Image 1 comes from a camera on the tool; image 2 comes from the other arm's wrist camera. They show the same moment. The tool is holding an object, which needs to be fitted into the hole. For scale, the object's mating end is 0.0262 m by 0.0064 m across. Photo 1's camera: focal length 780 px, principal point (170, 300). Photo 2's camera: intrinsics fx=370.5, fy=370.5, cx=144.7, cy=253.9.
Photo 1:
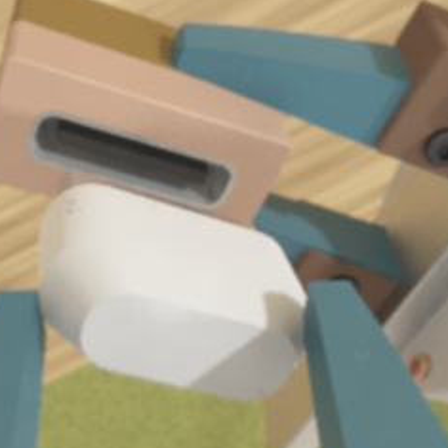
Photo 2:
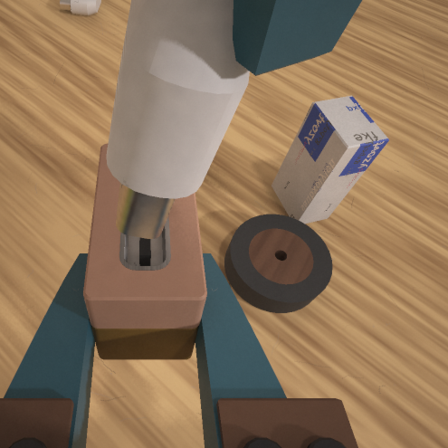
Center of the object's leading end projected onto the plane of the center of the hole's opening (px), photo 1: (154, 172)

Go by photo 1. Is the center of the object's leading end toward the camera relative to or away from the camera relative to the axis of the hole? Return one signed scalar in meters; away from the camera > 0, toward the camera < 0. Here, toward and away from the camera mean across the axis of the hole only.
0.0017

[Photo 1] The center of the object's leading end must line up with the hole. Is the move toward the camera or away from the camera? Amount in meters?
Toward, 0.0017 m

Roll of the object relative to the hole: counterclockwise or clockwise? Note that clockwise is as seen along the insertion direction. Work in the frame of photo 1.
Clockwise

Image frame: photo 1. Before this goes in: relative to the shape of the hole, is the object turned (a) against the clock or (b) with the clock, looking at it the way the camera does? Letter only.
b
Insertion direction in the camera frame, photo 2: [0.00, 0.61, 0.79]
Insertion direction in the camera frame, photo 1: [-0.05, -0.70, 0.71]
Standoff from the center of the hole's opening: 0.0102 m
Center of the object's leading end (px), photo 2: (141, 174)
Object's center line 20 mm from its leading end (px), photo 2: (179, 40)

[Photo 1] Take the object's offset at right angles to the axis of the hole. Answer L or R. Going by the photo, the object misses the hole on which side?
R

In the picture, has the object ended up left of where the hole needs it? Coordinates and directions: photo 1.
No
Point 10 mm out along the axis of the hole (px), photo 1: (135, 208)
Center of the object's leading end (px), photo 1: (156, 219)
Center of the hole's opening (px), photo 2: (145, 207)

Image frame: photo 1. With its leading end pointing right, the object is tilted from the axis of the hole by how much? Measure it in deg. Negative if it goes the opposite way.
-5

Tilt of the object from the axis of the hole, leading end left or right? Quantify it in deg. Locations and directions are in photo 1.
Left, 5°

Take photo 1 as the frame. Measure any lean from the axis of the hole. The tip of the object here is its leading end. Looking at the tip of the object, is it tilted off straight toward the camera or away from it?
Away
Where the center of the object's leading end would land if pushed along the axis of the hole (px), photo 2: (141, 219)
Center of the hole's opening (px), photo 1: (134, 162)

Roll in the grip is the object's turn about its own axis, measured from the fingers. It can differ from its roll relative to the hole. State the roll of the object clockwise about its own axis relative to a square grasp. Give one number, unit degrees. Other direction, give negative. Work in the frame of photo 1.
23
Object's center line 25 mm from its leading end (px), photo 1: (186, 332)
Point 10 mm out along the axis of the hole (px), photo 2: (145, 162)

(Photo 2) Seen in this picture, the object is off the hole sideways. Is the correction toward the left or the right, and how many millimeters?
Toward the right, 0.6 mm

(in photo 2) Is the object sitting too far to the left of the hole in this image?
Yes
